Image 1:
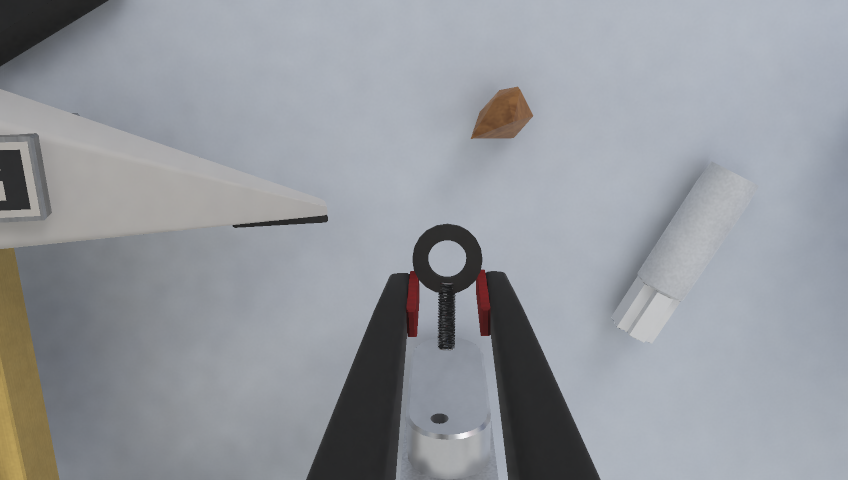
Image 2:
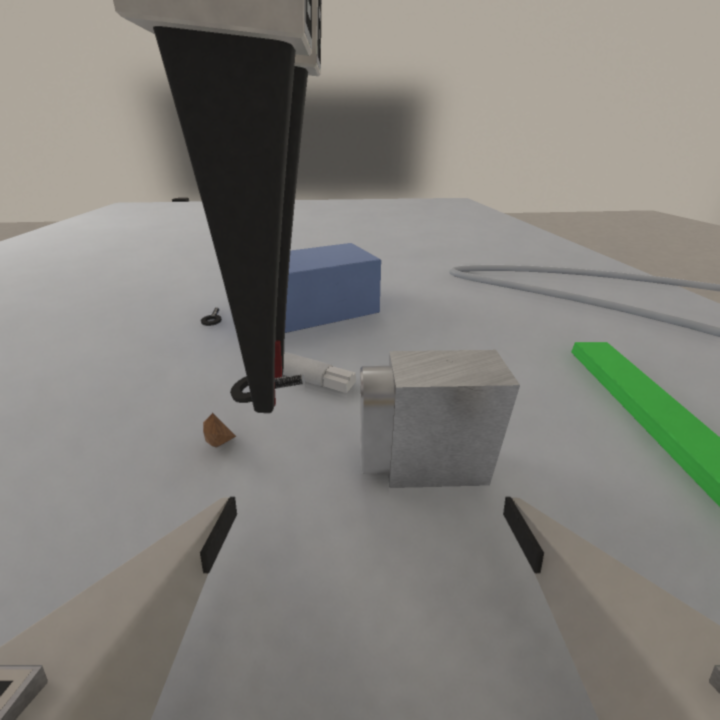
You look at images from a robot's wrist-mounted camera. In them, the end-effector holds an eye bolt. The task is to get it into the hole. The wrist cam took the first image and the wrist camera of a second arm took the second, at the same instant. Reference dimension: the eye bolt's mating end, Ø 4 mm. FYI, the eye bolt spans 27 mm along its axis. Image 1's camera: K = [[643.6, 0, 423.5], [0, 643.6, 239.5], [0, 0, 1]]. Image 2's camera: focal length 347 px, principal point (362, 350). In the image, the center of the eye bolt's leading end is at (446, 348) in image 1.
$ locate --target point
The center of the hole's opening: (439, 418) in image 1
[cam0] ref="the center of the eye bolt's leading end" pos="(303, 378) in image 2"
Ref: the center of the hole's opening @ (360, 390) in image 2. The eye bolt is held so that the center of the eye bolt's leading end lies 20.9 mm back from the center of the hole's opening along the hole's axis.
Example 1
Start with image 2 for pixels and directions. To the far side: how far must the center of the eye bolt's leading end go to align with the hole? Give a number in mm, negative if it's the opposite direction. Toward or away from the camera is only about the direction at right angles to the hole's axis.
1.2
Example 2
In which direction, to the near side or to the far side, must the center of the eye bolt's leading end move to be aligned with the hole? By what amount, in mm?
far side, 1.2 mm
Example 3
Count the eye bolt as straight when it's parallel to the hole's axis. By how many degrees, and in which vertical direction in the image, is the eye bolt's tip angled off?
8.1° up
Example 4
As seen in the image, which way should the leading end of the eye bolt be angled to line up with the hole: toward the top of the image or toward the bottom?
bottom
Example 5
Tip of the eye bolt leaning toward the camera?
Yes
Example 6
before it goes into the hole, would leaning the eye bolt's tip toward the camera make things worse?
yes
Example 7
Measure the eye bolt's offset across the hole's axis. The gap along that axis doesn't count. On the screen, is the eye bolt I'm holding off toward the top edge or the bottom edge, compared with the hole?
top
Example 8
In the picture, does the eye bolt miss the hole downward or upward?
It misses upward in the picture.
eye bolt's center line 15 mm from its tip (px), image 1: (447, 281)
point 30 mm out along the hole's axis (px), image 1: (437, 302)
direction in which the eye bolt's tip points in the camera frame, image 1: [-0.01, 0.99, 0.12]
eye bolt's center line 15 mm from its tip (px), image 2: (264, 385)
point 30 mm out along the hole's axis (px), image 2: (279, 391)
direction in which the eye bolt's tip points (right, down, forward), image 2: [0.98, -0.17, -0.09]
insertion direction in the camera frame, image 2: [1.00, -0.01, 0.03]
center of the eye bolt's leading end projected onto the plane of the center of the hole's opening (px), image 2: (360, 378)
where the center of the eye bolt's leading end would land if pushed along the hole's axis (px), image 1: (447, 429)
